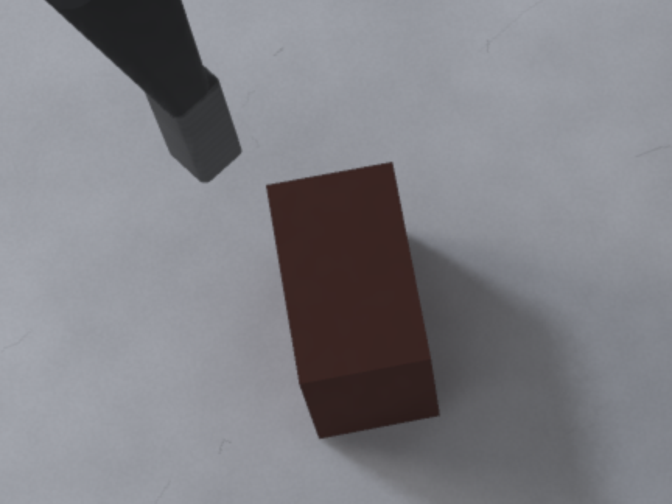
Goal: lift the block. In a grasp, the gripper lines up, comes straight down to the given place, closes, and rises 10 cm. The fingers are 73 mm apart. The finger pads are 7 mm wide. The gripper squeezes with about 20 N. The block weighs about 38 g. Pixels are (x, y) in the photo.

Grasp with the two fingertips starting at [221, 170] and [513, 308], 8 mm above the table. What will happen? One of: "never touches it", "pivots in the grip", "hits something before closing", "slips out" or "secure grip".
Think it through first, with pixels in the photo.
Way in: clear.
The fingers overlap it by 28 mm from their tips.
They meet a corner or a slope.
That's too steep for friction to hold.
Answer: slips out
